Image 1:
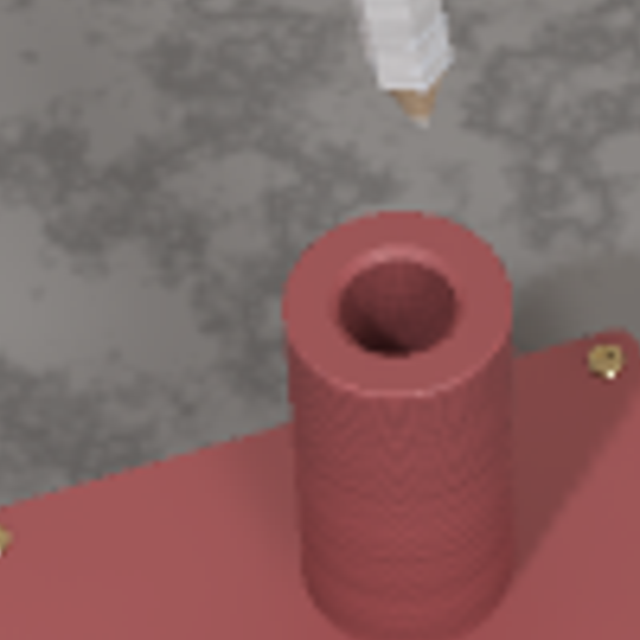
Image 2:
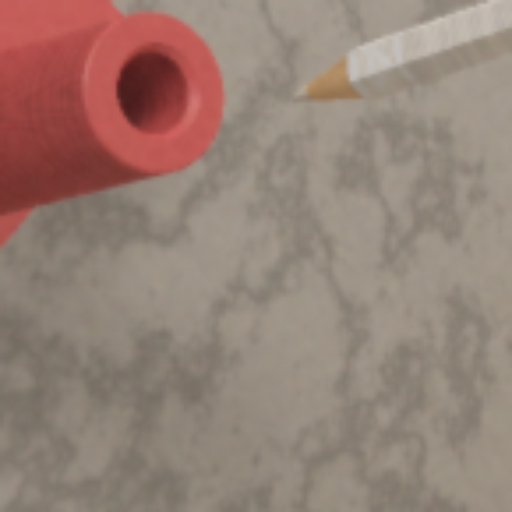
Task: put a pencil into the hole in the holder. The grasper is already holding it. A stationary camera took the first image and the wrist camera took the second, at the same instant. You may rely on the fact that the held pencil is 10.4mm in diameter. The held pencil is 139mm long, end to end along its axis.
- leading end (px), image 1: (422, 125)
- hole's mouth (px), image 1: (397, 301)
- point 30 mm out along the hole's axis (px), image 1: (391, 151)
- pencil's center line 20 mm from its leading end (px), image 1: (401, 24)
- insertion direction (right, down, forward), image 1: [0.07, 0.49, 0.87]
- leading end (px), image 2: (294, 97)
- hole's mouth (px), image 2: (160, 90)
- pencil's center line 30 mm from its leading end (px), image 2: (456, 42)
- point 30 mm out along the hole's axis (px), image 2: (308, 51)
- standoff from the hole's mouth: 27 mm
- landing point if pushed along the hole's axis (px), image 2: (160, 132)
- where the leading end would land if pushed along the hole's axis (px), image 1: (426, 260)

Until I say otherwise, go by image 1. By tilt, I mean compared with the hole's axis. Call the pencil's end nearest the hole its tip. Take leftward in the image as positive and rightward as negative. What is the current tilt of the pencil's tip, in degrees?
-6°

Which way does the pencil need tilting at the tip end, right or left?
Left

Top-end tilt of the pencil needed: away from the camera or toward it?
The top end needs tilting 2° away from the camera.

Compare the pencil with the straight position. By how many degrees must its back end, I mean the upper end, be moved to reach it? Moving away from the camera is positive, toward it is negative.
+2°

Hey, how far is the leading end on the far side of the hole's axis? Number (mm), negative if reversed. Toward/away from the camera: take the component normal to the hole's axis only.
6

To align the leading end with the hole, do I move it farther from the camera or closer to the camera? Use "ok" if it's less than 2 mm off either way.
closer
